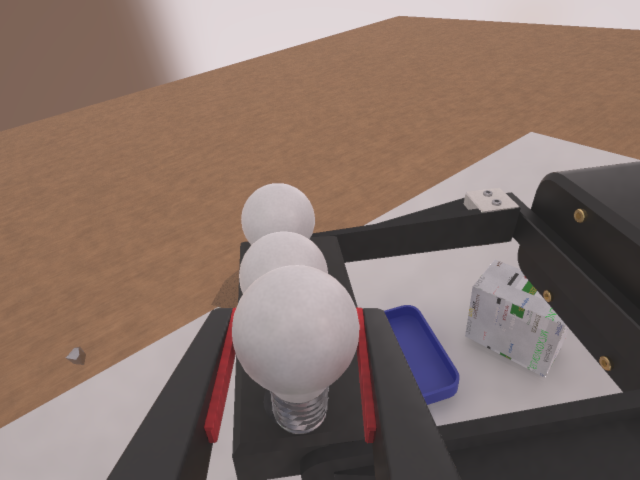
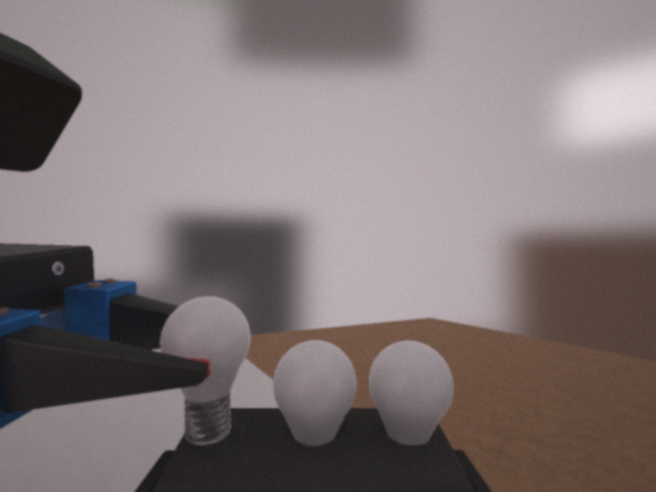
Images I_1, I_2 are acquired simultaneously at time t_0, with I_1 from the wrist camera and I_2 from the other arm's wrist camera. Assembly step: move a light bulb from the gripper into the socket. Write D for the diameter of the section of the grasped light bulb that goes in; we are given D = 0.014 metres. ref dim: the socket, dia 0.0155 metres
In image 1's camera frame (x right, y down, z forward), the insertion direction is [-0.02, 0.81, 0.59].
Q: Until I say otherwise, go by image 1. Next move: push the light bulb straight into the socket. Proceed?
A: Not yet. Shift the light bulb 1.6 mm left and 3.0 mm to the far side. Then guide it straight in.
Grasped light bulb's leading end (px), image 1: [300, 408]
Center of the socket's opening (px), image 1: [293, 398]
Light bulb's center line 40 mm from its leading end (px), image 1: [294, 293]
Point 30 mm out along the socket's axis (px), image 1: [291, 318]
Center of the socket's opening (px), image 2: [219, 431]
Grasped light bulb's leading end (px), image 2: [208, 433]
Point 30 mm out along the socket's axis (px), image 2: [217, 339]
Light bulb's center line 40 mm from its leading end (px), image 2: [206, 307]
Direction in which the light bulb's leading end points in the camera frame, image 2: [-0.02, 0.99, 0.10]
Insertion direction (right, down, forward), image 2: [-0.02, 0.99, 0.12]
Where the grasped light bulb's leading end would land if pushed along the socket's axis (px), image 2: [208, 434]
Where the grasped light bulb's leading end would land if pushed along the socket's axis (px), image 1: [300, 409]
